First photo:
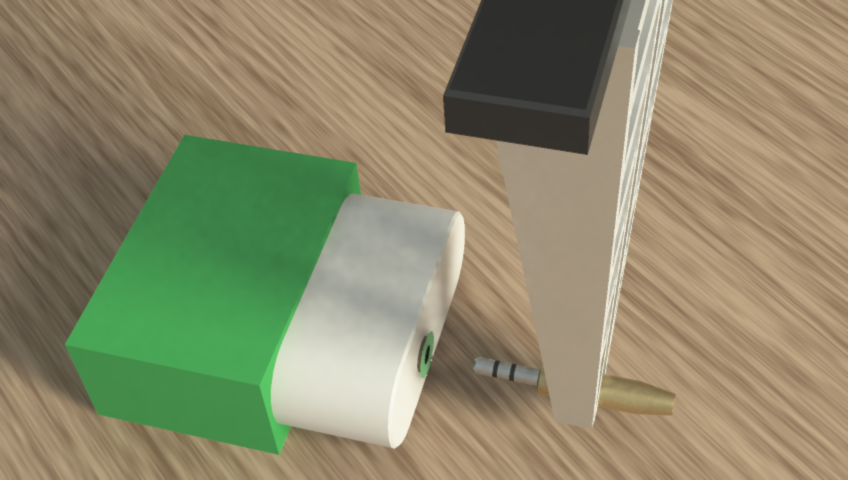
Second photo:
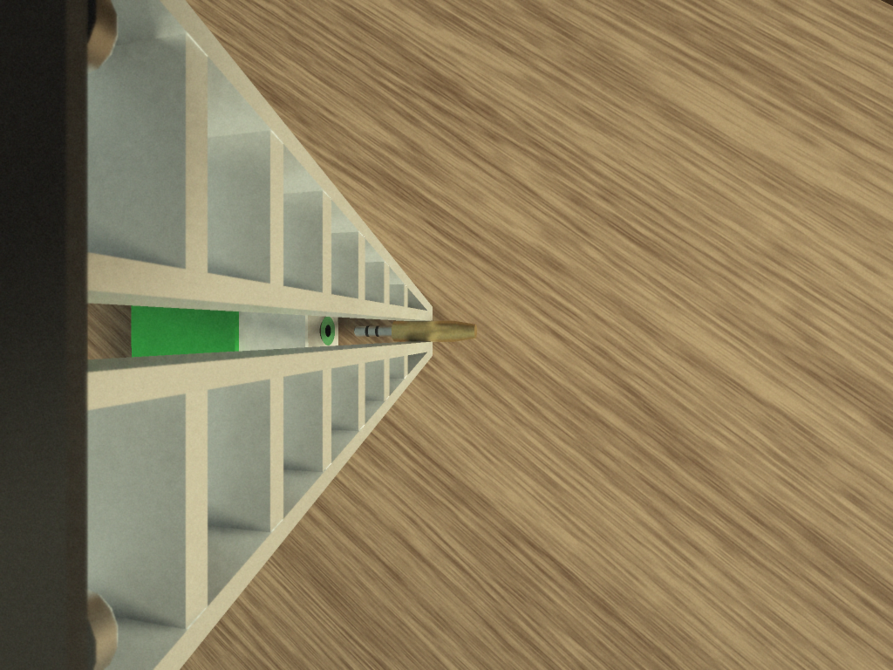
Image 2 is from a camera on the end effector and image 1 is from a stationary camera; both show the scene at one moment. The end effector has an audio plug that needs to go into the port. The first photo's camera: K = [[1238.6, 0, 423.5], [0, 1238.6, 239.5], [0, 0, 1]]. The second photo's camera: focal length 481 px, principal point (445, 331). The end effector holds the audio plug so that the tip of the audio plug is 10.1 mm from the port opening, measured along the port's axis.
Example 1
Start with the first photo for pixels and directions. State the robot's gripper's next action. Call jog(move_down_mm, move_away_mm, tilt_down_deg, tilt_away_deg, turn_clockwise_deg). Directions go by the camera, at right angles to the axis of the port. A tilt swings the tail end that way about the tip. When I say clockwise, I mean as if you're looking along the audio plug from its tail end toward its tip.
jog(-0.1, 0.2, 0, 0, 0)
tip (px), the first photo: (474, 364)
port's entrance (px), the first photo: (427, 354)
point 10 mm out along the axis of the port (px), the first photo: (474, 364)
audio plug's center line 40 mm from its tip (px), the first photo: (670, 404)
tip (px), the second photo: (355, 331)
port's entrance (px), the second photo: (328, 330)
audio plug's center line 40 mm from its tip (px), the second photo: (473, 331)
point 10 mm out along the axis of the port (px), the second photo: (355, 330)
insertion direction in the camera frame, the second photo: [-0.97, 0.00, 0.25]
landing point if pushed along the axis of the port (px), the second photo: (327, 331)
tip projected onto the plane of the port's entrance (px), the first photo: (426, 355)

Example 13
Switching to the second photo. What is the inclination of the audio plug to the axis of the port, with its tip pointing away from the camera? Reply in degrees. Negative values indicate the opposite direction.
0
